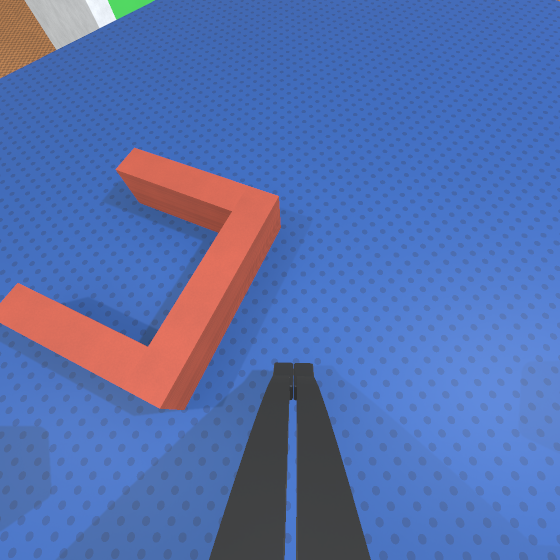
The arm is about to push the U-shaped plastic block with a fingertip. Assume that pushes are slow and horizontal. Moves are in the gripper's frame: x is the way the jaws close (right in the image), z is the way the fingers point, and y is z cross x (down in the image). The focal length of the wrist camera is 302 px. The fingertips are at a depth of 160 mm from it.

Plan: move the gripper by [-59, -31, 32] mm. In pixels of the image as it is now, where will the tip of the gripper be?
[196, 290]

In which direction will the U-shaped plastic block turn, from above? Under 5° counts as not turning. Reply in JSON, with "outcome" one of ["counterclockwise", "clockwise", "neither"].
{"outcome": "neither"}

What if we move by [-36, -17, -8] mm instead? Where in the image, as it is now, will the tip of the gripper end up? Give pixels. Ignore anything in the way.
[219, 348]

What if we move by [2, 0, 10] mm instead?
[298, 357]

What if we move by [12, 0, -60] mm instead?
[325, 482]
